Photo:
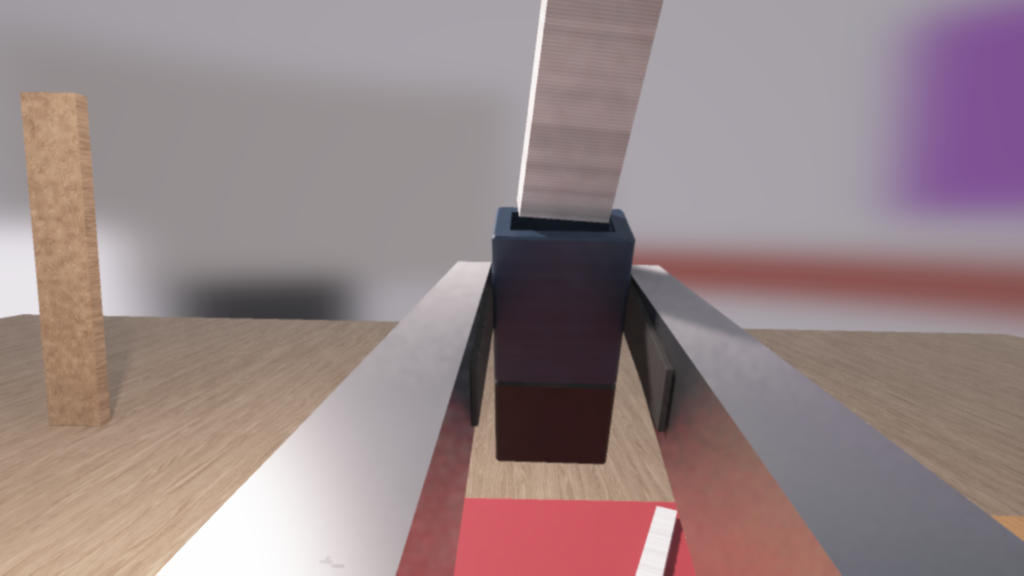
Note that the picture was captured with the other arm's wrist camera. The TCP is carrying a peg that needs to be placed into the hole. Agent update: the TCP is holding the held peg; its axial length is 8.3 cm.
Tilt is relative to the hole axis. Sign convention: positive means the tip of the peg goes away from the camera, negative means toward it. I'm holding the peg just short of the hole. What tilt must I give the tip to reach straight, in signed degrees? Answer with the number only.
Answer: -6
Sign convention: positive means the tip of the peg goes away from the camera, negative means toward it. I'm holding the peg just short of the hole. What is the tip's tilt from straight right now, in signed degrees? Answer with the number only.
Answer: 6
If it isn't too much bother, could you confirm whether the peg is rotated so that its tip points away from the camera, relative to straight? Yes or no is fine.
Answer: Yes
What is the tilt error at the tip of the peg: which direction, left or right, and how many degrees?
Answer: Left, 7°
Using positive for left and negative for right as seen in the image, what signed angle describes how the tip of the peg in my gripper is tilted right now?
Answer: 7°
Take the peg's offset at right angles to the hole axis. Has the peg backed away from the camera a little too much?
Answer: Yes
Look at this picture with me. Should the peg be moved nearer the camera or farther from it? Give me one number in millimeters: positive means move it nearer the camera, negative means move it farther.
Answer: +1.6 mm
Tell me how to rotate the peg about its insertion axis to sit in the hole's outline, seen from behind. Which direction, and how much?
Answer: Clockwise, 5 degrees
